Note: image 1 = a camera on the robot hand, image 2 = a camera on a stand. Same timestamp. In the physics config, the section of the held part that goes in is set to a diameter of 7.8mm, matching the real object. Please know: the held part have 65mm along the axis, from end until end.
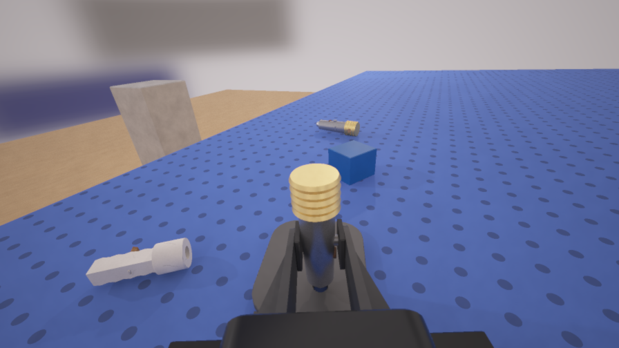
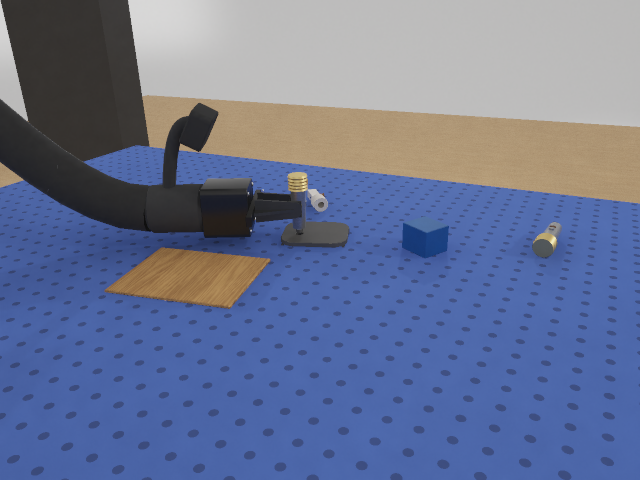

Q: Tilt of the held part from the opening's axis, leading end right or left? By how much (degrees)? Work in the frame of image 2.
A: 0°
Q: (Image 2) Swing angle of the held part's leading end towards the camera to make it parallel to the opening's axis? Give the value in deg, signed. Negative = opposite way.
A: 0
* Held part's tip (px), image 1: x=320, y=282
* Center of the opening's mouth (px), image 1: x=320, y=285
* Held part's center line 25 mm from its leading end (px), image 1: x=318, y=247
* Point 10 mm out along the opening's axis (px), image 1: x=319, y=272
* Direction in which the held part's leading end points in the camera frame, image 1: [0.06, 0.88, 0.47]
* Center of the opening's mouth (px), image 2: x=299, y=233
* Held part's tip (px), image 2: x=299, y=231
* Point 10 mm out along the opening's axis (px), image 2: x=299, y=224
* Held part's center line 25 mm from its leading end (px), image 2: x=298, y=210
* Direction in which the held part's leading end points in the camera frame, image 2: [0.02, 0.92, 0.39]
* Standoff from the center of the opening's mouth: 2.0 mm
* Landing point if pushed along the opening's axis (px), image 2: x=299, y=233
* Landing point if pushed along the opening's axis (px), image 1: x=320, y=284
